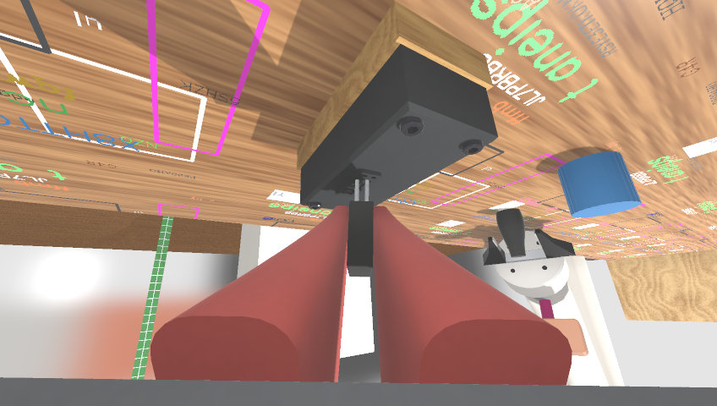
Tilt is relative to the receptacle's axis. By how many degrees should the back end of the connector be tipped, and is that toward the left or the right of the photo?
4°, toward the right.
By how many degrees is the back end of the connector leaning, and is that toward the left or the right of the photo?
4°, toward the left.
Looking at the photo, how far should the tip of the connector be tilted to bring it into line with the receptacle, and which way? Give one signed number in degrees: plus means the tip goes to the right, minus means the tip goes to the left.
-4°
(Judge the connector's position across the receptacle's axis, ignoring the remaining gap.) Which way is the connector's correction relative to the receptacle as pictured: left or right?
Left
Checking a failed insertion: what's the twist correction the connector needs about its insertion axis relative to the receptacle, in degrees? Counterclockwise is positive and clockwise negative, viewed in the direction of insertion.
-30°
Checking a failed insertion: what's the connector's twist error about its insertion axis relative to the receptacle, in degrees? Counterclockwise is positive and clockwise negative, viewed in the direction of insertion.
30°
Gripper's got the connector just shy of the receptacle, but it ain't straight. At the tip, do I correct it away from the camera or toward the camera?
Toward
